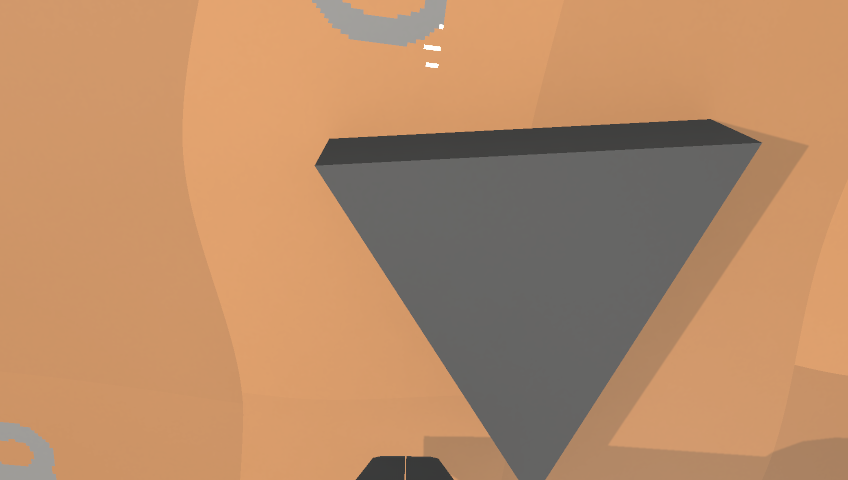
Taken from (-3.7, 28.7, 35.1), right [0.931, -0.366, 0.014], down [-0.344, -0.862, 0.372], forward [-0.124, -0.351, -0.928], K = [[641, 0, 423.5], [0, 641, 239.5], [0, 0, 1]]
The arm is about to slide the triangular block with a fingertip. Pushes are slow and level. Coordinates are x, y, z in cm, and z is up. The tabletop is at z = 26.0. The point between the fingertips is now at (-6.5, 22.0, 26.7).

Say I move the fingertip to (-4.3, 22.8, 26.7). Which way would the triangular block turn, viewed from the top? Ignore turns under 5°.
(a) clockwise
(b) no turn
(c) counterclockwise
c
